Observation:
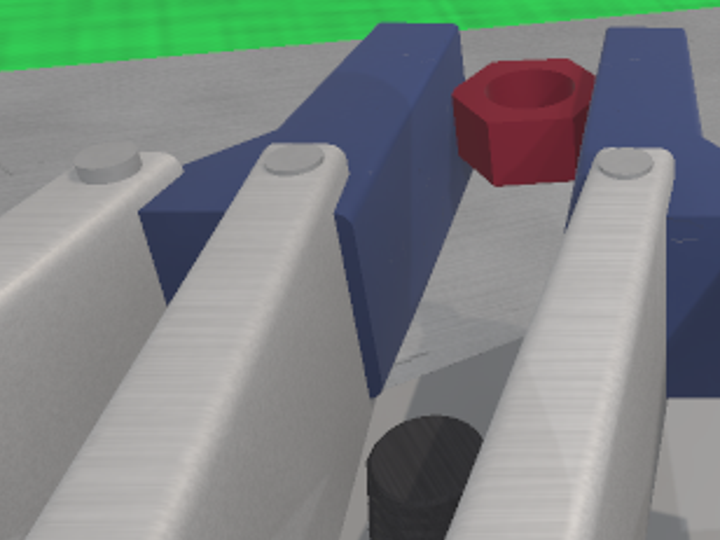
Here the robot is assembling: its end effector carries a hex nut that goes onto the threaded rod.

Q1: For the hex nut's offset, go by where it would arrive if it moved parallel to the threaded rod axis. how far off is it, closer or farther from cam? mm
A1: farther, 42 mm
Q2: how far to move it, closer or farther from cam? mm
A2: closer, 42 mm
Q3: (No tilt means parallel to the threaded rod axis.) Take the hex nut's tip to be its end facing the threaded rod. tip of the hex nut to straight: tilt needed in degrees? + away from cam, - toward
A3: +2°
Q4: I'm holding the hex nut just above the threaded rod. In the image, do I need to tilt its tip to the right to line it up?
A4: No
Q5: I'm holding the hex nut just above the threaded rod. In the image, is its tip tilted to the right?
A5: Yes
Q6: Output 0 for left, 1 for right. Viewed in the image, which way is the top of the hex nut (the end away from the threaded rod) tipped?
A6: 0
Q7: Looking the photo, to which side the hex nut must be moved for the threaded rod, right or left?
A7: Left
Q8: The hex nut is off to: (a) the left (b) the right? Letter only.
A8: b
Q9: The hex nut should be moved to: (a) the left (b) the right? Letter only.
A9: a
